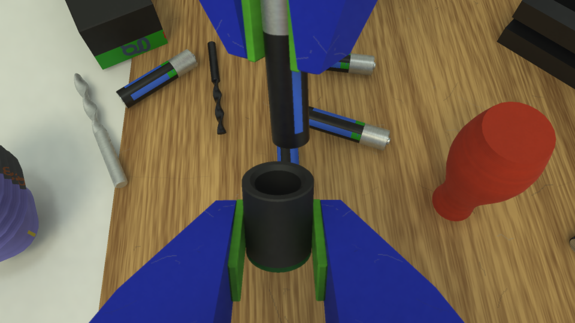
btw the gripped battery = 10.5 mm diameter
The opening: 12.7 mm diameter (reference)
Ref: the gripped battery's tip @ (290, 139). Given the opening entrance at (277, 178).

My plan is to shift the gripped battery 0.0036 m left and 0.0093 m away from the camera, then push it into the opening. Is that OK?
No. That move goes the wrong way. Swing the gripped battery's back end 3 degrees right and 4 degrees away from the camera, pivoting on its leading end. Shift the gripped battery 0.0036 m left and 0.0093 m toward the camera. Then push it straight in.
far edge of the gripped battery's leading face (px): (290, 130)
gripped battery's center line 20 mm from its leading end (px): (287, 72)
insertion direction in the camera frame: [0.00, 0.86, 0.51]
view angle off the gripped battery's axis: 58 degrees
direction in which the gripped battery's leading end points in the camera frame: [0.05, 0.82, 0.57]
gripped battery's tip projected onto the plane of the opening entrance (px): (290, 161)
